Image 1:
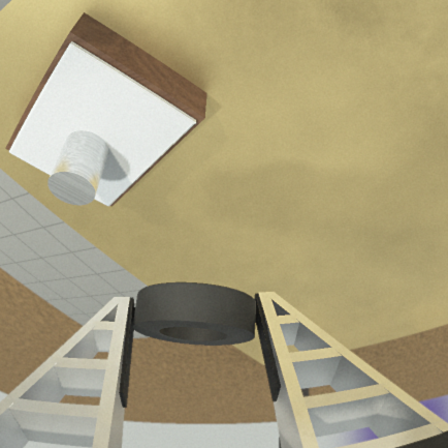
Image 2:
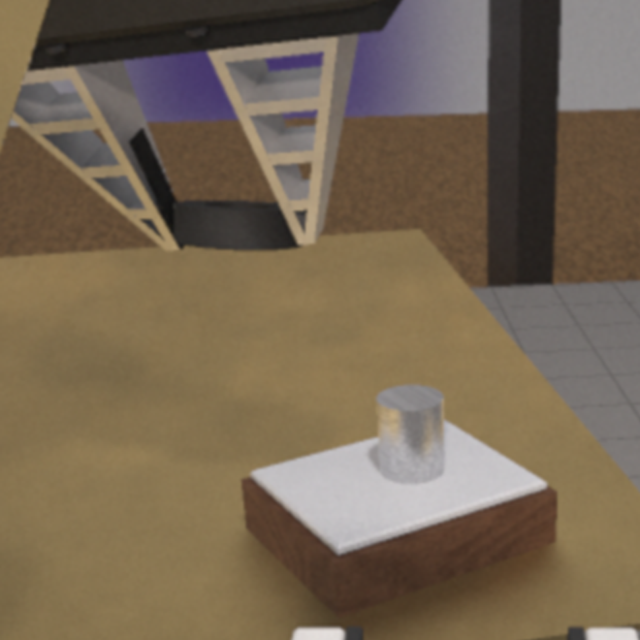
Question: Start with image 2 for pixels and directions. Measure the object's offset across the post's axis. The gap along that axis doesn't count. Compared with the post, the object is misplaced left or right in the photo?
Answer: Left
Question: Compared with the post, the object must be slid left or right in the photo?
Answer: Right
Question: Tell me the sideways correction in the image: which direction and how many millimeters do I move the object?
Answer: Right, 38.2 mm
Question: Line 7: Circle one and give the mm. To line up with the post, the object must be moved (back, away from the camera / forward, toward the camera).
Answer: Forward, toward the camera, 19.0 mm
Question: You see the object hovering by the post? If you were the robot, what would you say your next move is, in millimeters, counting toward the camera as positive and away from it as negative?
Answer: +19.0 mm
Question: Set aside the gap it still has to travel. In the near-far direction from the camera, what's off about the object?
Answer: It's too far from the camera.
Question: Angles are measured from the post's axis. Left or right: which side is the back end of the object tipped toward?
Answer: Right
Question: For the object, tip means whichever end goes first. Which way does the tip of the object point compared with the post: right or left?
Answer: Left
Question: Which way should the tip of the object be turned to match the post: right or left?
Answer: Right
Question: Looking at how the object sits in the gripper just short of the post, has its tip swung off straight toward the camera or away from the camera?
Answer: Its tip has swung 9° toward the camera.
